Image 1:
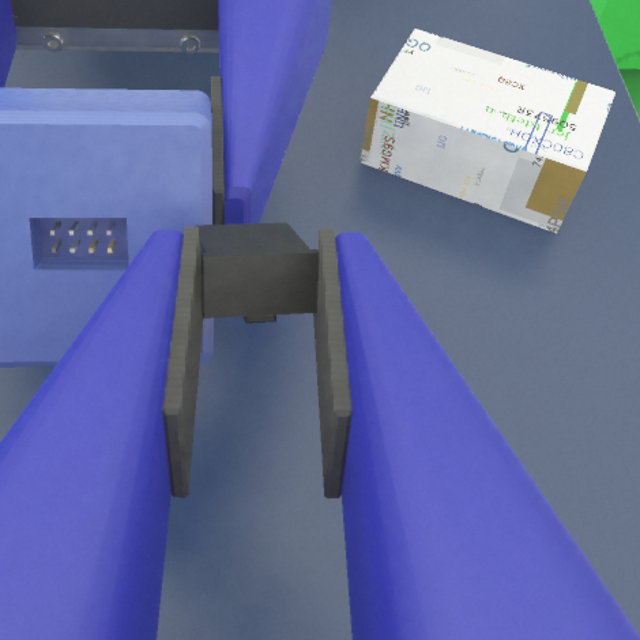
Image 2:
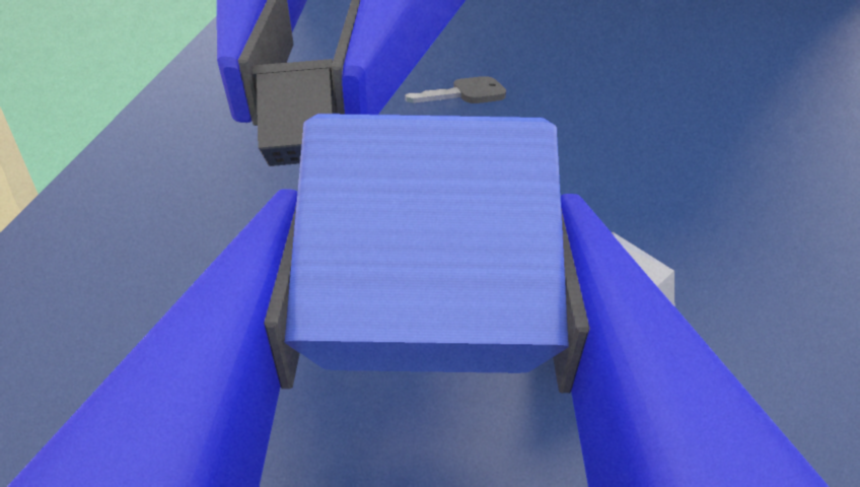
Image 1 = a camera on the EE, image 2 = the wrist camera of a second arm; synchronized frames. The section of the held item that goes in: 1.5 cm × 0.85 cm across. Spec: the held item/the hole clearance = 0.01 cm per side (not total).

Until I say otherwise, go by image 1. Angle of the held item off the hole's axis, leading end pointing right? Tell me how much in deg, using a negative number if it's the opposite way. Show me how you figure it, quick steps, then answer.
Leading end at (241, 249)
10 mm back along its center line: (251, 266)
If it were straight, that would be at (243, 267)
The difference has a component of 7.5 px right
At about 6.6 px/mm, that's 7.5 / 6.6 = 1.1 mm
Its back end leans asin(1.1 / 10) = 6° that way, so its leading end points left
So: -6

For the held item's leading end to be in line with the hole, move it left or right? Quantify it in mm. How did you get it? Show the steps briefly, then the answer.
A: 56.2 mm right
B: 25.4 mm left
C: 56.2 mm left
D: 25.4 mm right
Leading end at (241, 249), hole at (79, 244)
Gap along the axis ≈ 1.5 mm
Pushed straight in, it lands at (240, 246)
Its miss has a component of 158.0 px right
Scale that way ≈ 6.23 px/mm
Offset = 158.0 / 6.23 = 25.4 mm
So: B

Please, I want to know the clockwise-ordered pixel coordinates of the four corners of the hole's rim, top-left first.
(29, 217), (126, 217), (129, 269), (33, 270)

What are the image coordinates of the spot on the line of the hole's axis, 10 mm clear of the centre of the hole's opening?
(70, 262)

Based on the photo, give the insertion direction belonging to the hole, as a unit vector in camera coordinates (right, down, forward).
[-0.08, -0.35, 0.93]

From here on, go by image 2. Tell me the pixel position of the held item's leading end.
(300, 155)

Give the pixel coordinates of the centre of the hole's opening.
(426, 162)

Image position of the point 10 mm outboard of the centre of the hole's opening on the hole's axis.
(426, 119)

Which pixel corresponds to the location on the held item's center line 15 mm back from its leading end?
(297, 91)

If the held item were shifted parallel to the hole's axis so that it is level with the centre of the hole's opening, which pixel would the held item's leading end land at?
(299, 161)

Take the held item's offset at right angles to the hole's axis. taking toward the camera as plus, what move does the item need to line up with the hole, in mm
+3.6 mm

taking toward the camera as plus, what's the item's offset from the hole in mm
-3.6 mm
